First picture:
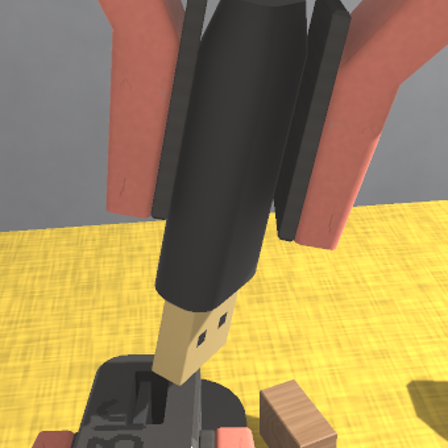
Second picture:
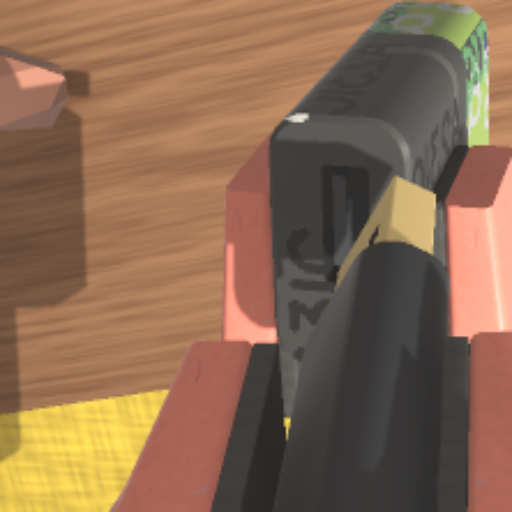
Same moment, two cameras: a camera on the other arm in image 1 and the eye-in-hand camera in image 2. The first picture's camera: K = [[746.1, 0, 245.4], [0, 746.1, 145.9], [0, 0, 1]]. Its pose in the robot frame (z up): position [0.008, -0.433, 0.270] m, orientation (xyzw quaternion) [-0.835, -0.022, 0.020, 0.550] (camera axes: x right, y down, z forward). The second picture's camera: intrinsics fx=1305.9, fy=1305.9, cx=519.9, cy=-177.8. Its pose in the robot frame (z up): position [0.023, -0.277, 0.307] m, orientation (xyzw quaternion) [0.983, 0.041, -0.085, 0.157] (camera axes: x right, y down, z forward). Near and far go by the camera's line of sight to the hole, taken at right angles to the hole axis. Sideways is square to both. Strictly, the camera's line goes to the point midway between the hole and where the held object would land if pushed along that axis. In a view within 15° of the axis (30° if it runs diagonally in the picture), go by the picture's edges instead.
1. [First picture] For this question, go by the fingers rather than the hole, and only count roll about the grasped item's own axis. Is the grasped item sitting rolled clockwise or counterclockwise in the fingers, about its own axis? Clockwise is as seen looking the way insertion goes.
clockwise
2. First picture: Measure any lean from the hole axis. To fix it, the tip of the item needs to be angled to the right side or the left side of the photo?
It needs to be angled to the right side.
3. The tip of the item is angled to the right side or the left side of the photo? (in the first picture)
It is angled to the left side.
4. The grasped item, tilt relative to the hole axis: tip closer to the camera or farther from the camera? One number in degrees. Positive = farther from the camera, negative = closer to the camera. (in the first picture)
8.8
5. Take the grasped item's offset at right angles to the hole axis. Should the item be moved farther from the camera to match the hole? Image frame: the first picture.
No
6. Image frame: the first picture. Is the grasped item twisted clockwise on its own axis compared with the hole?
yes
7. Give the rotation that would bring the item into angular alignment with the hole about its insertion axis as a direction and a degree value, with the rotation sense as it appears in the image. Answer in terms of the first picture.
anticlockwise 29.6 deg
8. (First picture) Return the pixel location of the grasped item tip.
[190, 356]
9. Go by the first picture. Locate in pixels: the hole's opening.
[148, 396]
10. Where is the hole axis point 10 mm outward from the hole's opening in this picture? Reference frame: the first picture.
[146, 327]
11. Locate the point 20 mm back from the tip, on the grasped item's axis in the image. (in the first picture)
[217, 226]
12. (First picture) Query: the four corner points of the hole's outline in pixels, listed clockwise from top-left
[135, 370], [170, 370], [163, 424], [123, 425]
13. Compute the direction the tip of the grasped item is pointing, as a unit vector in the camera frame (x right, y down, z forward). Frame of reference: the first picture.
[-0.20, 0.91, 0.37]
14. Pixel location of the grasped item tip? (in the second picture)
[387, 232]
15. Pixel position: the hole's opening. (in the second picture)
[346, 225]
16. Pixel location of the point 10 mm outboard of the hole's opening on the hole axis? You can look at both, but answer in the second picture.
[313, 274]
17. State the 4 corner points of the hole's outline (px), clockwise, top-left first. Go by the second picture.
[320, 164], [368, 167], [371, 285], [324, 281]
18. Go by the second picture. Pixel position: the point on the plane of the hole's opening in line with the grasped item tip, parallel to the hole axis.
[399, 211]
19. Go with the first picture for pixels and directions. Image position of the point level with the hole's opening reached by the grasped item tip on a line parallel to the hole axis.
[190, 387]
